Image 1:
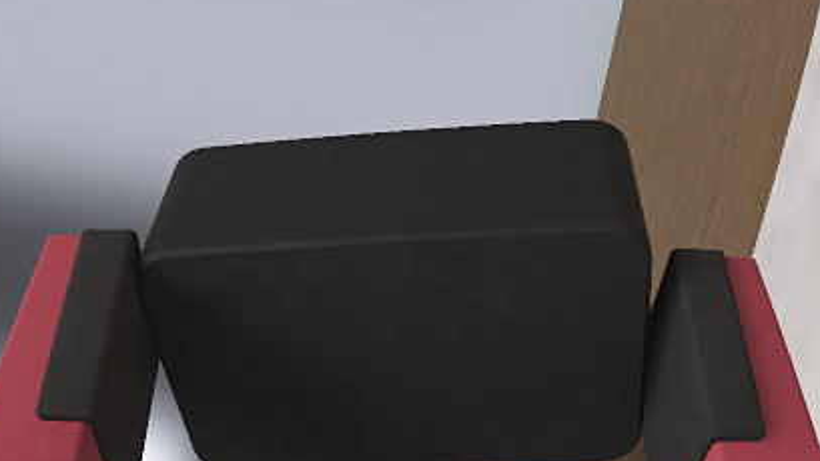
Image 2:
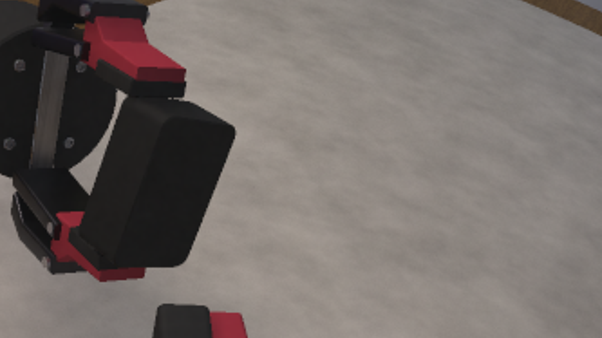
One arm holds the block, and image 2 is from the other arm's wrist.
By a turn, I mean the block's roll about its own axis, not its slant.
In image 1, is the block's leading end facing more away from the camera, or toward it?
Away

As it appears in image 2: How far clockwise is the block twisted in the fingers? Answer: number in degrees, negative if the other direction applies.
9.0

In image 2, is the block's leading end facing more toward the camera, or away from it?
Toward

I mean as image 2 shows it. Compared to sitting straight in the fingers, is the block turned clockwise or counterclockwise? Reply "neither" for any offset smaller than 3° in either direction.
Clockwise
